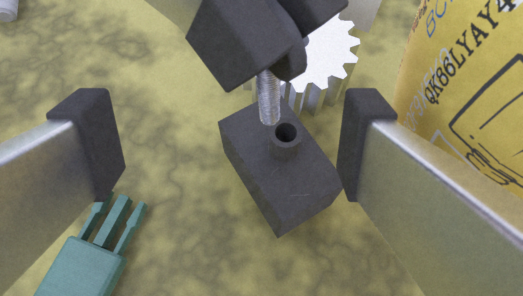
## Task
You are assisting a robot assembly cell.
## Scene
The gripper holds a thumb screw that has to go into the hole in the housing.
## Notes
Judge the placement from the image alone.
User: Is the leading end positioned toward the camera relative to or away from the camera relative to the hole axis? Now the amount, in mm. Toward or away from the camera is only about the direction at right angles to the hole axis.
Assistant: Toward, 2 mm
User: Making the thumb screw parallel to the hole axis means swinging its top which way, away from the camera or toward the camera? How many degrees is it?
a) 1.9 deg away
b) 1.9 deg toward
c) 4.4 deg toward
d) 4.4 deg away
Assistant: a
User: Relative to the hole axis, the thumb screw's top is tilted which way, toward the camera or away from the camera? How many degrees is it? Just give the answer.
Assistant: Toward, 1.9 deg
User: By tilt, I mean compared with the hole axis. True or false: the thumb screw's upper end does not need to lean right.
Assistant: false
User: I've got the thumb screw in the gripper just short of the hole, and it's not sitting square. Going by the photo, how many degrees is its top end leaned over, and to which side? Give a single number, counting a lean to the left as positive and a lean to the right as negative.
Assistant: 2.5°
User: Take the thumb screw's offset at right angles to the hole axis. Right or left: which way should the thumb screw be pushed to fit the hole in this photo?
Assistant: It should be pushed to the right.
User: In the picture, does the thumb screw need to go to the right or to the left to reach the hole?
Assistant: It needs to go to the right.
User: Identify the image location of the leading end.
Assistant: [269, 116]
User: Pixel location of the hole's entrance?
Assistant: [285, 132]
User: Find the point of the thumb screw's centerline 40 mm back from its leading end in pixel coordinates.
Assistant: [266, 16]
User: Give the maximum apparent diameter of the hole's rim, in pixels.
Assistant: 22 px
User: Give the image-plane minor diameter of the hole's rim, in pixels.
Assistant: 20 px
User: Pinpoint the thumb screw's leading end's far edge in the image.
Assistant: [271, 108]
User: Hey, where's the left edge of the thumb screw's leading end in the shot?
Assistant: [260, 116]
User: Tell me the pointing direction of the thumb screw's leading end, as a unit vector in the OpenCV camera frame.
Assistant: [0.04, 0.39, 0.92]
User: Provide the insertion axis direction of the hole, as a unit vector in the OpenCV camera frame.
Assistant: [-0.01, 0.41, 0.91]
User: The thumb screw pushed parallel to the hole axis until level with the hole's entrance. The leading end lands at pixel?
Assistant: [268, 135]
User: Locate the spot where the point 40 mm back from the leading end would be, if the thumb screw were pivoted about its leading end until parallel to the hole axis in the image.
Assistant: [276, 12]
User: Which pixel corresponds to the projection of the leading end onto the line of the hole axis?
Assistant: [289, 113]
